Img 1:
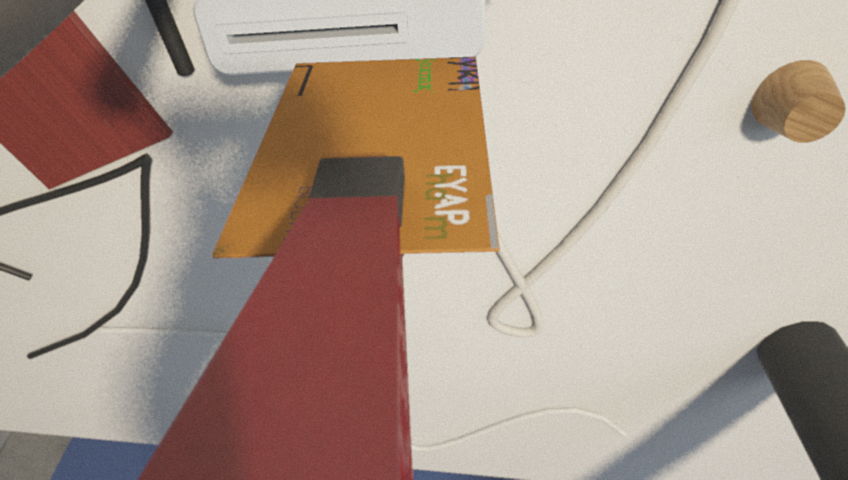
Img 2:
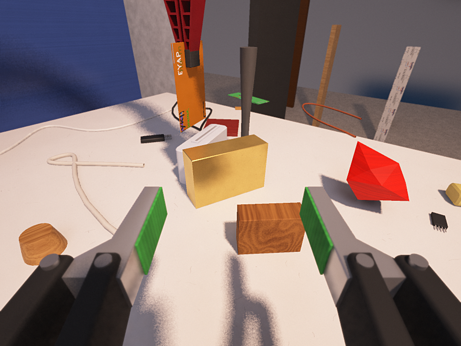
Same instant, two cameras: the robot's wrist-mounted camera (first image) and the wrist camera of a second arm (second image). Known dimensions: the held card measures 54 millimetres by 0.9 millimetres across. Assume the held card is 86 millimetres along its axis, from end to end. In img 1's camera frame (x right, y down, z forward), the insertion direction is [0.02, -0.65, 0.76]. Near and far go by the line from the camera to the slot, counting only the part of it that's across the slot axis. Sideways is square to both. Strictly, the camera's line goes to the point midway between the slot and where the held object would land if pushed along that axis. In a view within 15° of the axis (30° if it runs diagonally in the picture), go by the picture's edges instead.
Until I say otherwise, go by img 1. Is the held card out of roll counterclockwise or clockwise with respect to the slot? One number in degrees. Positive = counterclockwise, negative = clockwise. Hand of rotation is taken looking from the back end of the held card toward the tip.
-1
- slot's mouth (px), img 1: (312, 33)
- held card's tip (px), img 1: (385, 60)
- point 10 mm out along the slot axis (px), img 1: (306, 46)
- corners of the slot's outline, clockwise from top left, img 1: (225, 34), (397, 23), (398, 33), (228, 44)
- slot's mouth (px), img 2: (206, 132)
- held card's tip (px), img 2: (194, 124)
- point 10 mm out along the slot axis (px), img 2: (206, 125)
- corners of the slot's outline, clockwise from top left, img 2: (194, 140), (215, 125), (217, 125), (196, 141)
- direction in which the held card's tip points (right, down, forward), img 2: [-0.01, 0.85, 0.53]
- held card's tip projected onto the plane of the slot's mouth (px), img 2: (195, 139)
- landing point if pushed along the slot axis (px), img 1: (389, 35)

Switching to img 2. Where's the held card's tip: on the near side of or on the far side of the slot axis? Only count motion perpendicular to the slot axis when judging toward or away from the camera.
near side

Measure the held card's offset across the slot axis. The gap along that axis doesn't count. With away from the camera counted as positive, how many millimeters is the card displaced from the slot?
-20.3 mm
